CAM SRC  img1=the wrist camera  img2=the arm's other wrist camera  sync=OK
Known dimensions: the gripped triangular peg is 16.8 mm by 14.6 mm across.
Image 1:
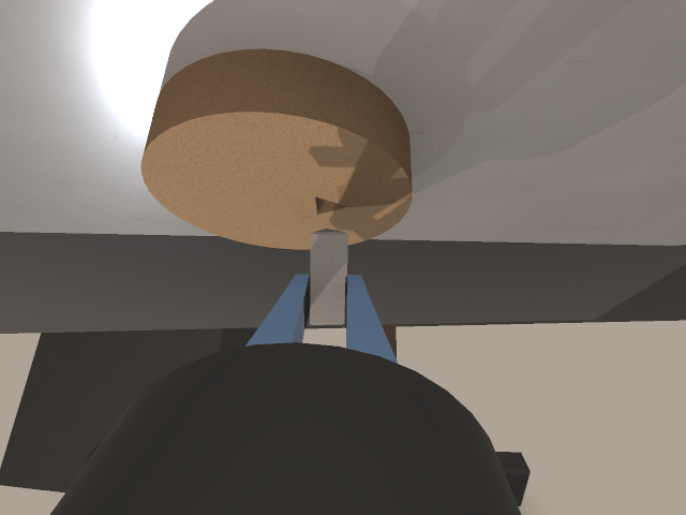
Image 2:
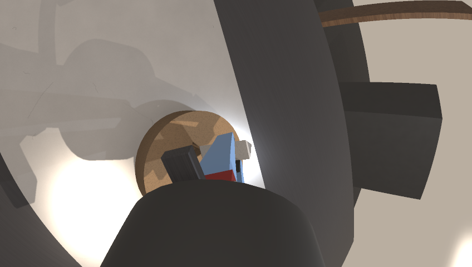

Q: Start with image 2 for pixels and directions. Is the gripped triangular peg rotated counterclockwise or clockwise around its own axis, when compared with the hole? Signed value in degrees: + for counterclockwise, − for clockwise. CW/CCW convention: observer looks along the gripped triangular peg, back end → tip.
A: 20

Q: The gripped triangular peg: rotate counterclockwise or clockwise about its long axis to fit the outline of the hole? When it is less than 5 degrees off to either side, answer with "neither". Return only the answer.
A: clockwise

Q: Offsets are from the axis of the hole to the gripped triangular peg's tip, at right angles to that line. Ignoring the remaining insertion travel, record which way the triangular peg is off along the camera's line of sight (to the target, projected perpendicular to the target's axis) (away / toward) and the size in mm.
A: Toward, 1 mm

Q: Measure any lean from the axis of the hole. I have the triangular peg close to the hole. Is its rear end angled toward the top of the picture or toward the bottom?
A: Top

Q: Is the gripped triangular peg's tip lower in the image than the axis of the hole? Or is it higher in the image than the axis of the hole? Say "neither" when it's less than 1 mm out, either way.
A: neither

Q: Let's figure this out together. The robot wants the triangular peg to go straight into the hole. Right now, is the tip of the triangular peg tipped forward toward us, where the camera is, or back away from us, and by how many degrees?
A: Forward toward us, 24 degrees.

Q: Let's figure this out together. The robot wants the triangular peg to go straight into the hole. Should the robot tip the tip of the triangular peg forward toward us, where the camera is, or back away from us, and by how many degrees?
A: Back away from us, 24 degrees.
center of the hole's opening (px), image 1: [327, 207]
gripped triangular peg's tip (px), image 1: [328, 230]
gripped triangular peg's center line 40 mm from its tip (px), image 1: [326, 314]
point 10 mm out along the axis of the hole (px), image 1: [326, 226]
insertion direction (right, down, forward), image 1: [0.03, -0.94, 0.35]
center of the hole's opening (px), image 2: [196, 151]
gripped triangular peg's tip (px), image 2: [203, 153]
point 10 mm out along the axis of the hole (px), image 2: [202, 153]
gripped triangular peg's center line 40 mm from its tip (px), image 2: [245, 148]
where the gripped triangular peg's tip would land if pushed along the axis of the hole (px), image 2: [195, 150]
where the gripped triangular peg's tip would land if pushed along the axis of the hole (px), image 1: [329, 206]

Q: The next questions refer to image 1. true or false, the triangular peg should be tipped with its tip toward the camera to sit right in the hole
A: false

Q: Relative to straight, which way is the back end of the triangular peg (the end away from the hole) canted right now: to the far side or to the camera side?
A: Far side
